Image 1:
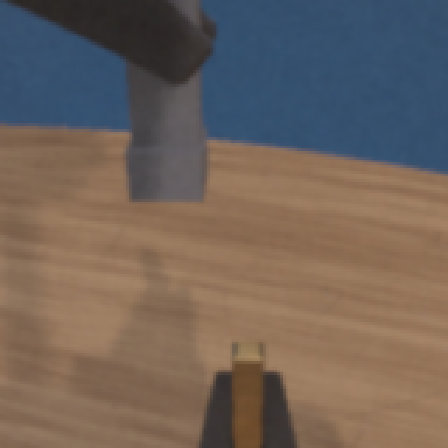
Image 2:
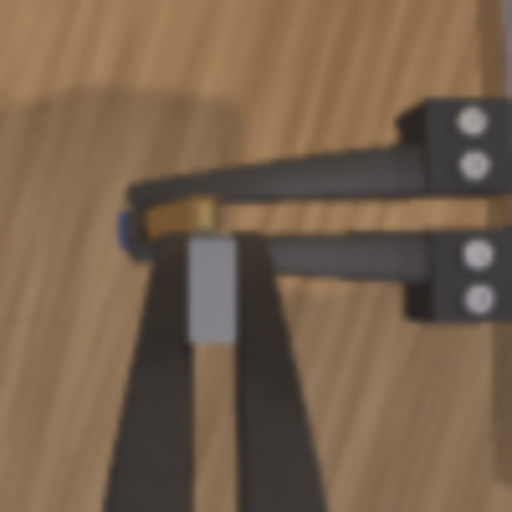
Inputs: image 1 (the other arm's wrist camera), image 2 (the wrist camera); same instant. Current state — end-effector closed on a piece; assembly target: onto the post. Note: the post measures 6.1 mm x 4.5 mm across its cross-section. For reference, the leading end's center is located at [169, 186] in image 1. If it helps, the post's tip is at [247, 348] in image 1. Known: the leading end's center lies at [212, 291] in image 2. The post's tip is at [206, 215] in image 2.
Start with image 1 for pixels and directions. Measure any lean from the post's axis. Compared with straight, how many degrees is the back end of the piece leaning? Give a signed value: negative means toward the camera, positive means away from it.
+14°

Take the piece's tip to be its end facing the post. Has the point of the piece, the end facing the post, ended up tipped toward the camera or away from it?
Toward the camera

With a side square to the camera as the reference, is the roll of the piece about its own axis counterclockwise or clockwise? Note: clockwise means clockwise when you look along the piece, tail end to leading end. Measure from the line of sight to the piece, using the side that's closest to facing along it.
clockwise

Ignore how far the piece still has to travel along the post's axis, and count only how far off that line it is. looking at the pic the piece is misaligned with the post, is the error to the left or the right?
to the left

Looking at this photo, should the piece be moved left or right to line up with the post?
It should be moved right.

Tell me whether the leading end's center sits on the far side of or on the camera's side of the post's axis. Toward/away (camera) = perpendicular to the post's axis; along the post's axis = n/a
far side

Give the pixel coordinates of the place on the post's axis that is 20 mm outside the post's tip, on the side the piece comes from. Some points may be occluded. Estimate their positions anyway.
[247, 279]

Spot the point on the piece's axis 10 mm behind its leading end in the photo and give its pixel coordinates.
[166, 129]

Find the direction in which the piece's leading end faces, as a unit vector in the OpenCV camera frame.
[-0.02, 0.69, 0.72]

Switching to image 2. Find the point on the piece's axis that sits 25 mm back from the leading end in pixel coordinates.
[212, 290]

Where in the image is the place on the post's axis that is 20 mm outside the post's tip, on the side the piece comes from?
[237, 208]

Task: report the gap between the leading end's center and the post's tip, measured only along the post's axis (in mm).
33.8

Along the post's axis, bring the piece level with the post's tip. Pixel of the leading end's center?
[163, 289]

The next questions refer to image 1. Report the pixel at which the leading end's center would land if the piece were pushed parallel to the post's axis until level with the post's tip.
[185, 316]

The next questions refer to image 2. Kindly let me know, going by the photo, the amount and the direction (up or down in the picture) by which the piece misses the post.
Down, 12.4 mm

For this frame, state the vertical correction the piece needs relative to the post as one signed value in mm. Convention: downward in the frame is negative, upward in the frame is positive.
+12.4 mm

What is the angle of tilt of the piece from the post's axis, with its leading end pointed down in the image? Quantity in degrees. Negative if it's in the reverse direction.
1
